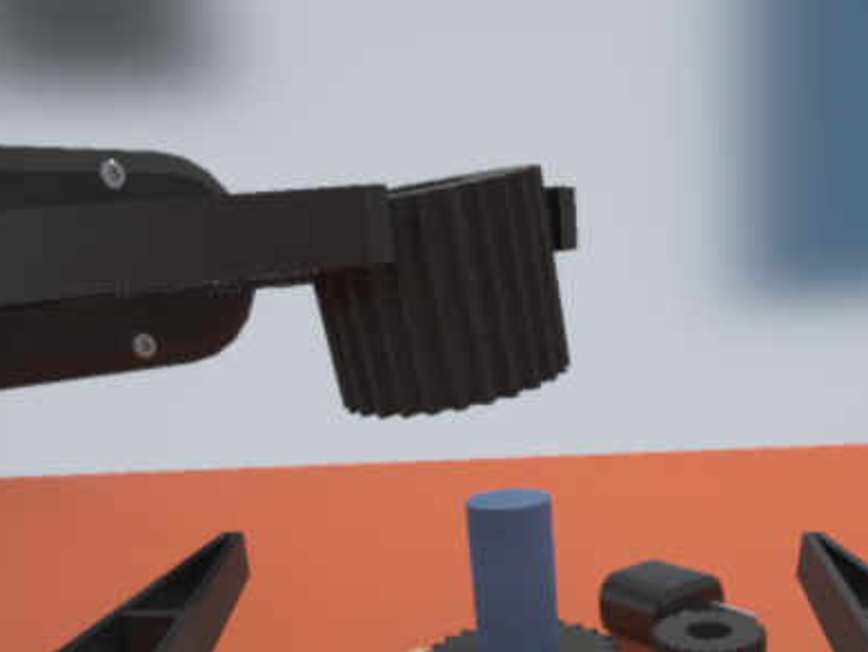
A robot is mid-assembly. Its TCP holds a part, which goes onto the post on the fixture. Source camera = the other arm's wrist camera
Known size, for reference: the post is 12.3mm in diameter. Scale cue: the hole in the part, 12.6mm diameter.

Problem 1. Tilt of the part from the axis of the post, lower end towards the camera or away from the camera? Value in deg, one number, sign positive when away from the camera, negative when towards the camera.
7
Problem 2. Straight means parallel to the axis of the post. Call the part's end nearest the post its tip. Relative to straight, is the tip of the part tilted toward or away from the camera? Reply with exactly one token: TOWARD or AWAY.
AWAY
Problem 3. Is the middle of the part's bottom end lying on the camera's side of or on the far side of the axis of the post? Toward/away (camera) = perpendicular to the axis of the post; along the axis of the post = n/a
Camera's side
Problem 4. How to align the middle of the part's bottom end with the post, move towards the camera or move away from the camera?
Away
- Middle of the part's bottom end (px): (456, 381)
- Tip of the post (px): (507, 498)
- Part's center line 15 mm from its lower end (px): (433, 263)
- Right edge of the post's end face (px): (550, 495)
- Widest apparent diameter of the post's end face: 86 px
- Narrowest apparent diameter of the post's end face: 21 px
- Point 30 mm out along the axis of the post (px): (491, 280)
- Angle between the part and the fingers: 90°
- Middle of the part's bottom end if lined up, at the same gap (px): (498, 372)
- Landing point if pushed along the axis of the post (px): (468, 514)
